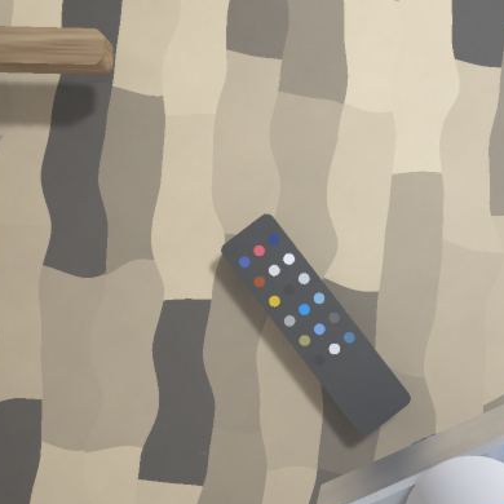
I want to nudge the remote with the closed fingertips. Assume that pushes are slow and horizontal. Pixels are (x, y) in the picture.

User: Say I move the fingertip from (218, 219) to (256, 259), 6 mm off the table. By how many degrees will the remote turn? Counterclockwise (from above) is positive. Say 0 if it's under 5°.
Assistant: 0
